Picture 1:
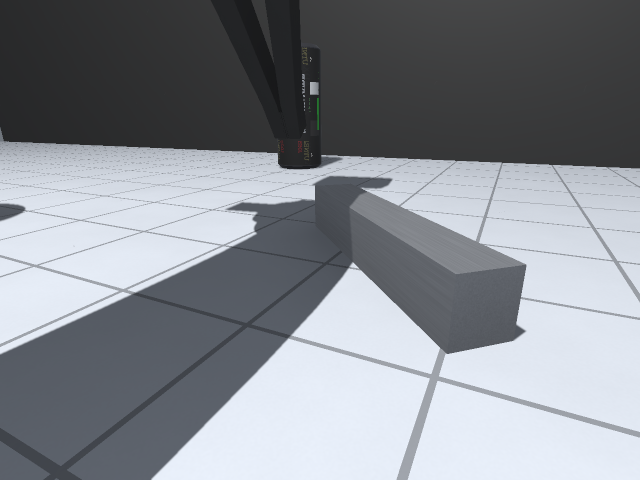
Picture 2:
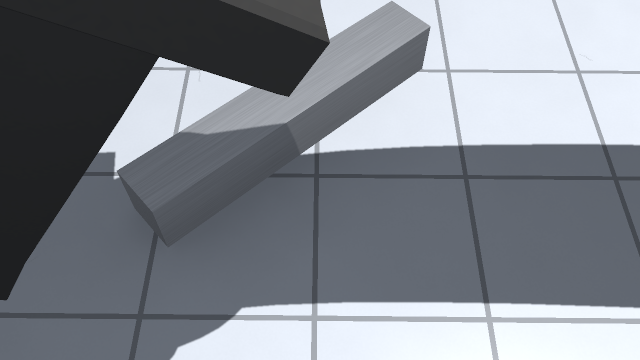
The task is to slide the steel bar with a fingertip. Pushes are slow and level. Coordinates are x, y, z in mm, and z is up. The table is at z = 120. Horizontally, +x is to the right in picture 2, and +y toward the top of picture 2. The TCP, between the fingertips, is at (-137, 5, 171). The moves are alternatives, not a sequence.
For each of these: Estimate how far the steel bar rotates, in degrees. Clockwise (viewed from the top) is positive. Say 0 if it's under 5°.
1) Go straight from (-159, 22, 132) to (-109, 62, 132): 0
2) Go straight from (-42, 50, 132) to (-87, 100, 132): 31
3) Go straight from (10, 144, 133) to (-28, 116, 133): 0
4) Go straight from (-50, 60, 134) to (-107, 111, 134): 31
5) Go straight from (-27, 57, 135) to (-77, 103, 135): -32
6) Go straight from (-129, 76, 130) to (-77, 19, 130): -46
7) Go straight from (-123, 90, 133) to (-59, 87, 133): -22
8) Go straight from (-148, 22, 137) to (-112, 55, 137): 0
